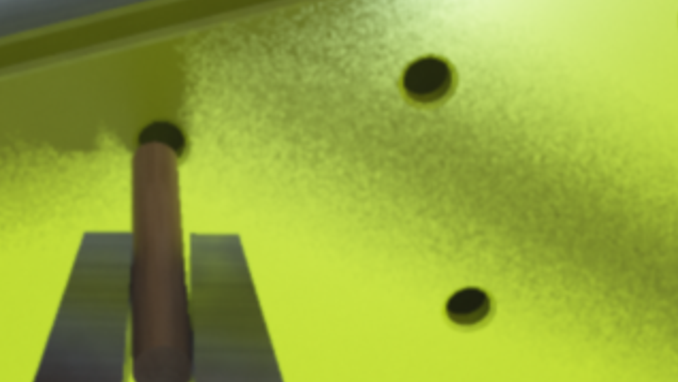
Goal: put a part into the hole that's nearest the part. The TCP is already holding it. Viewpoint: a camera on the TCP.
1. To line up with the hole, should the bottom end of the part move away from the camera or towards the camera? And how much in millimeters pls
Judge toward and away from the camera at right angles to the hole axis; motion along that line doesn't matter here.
Towards, 0.2 mm
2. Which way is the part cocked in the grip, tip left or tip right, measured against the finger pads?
Left
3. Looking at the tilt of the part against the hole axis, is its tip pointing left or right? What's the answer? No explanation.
Left
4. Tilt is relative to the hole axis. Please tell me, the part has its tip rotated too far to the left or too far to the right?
Too far to the left.
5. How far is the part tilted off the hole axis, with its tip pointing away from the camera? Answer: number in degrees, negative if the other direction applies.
-1
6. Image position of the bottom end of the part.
(154, 163)
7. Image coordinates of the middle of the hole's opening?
(161, 145)
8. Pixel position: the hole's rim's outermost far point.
(160, 167)
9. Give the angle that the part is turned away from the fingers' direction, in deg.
2°
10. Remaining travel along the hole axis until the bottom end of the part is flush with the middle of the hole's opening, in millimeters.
4.5 mm
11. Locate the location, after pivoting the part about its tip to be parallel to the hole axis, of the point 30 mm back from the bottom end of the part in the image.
(150, 304)
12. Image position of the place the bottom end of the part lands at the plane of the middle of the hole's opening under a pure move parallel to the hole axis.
(155, 146)
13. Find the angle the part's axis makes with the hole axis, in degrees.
2°
